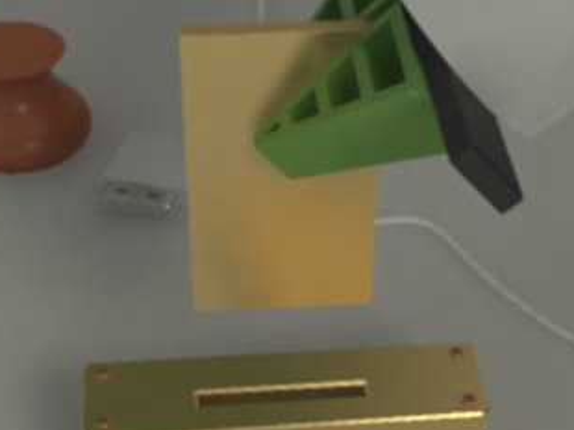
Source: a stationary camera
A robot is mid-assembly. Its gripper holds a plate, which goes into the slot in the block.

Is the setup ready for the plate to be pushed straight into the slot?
Yes. It's lined up and straight, so slide it straight in.
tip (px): [282, 302]
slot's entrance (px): [282, 393]
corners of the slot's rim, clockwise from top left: [197, 392], [364, 382], [366, 394], [197, 405]
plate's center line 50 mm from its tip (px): [282, 142]
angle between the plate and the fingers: 49 deg
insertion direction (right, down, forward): [-0.05, 0.73, 0.68]
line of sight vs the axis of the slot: 47 deg
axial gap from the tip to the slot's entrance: 0.0328 m
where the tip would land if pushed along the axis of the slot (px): [282, 393]
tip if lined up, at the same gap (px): [281, 302]
